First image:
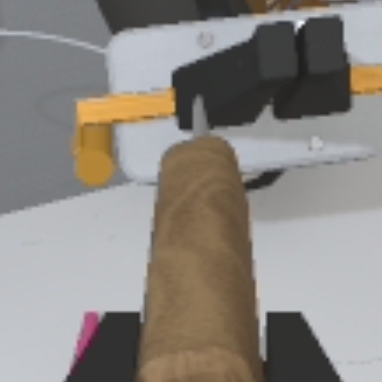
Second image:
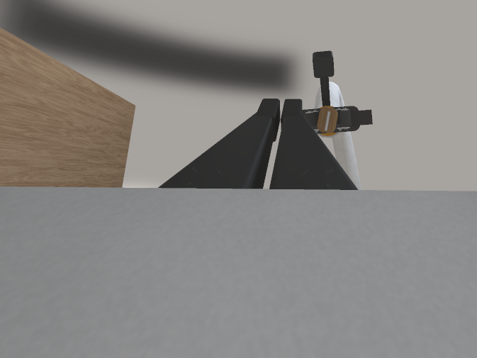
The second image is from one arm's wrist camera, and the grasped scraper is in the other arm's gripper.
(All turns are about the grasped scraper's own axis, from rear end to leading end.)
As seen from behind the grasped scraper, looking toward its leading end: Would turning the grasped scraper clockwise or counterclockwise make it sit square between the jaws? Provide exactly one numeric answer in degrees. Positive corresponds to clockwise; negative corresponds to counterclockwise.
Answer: 15

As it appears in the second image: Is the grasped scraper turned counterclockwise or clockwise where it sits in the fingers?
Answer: clockwise

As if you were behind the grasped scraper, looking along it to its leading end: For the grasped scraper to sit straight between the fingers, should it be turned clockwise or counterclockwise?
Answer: clockwise

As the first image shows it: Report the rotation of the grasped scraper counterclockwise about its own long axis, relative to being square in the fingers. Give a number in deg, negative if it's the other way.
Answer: 15
